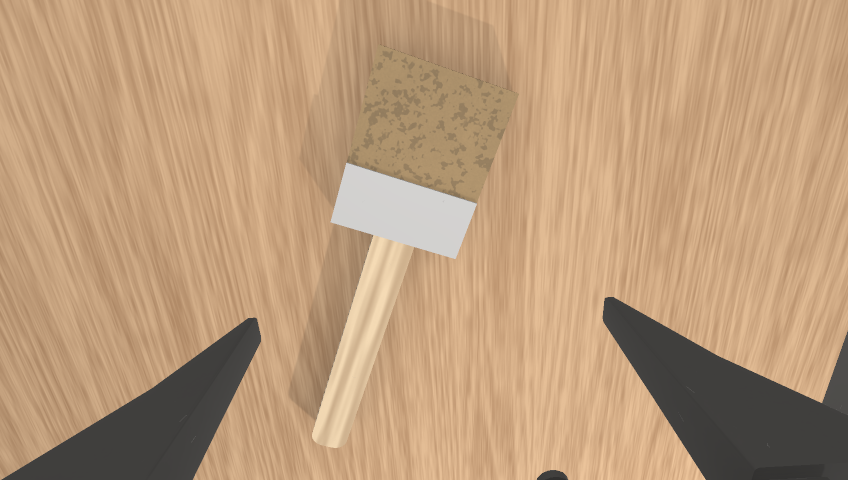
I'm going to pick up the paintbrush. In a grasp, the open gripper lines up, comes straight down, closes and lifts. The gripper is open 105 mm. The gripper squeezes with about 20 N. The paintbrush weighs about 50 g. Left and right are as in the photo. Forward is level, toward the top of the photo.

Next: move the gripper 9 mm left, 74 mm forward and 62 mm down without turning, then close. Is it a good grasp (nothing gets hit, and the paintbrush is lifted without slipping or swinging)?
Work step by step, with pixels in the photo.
Open fingertips: (260, 64) and (544, 47)
Their height above the table: 9 mm
Way in: clear.
The fingers overlap it by 3 mm from their tips.
They only catch its edge, so the first finger pushes it aside.
Answer: No

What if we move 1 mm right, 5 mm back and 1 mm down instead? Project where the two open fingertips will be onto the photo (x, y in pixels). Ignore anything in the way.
(265, 341) and (603, 321)

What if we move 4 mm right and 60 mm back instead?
(294, 471) and (590, 455)
